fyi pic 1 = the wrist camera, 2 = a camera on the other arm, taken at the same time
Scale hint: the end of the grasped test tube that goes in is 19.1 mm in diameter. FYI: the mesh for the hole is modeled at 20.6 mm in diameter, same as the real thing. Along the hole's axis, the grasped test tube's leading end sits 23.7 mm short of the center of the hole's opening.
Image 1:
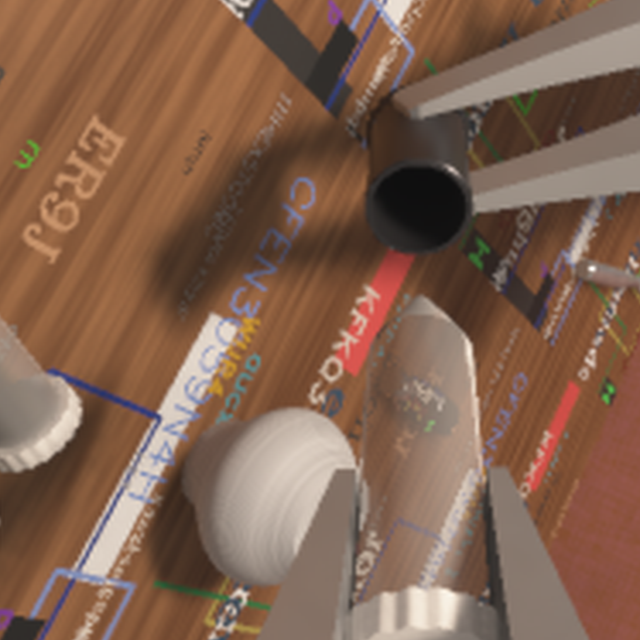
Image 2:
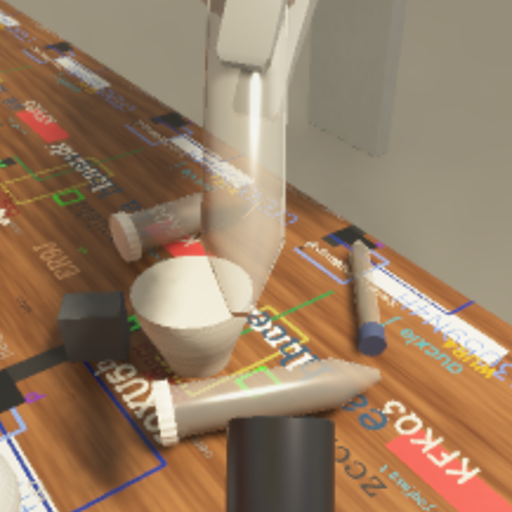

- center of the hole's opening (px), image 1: (418, 209)
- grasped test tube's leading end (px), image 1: (420, 306)
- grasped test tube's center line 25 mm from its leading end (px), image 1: (420, 384)
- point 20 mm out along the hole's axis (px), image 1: (419, 256)
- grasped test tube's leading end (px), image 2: (240, 314)
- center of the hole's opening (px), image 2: (281, 420)
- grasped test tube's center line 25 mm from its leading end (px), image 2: (243, 208)
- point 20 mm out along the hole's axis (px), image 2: (282, 330)
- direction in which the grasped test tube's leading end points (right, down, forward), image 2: [-0.02, 0.99, -0.13]
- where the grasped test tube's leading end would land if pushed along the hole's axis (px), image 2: (238, 419)
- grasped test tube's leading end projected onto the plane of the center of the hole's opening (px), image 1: (419, 247)
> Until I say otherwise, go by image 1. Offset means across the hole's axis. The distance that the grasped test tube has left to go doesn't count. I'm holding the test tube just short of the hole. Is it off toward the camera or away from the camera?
It's off away from the camera.
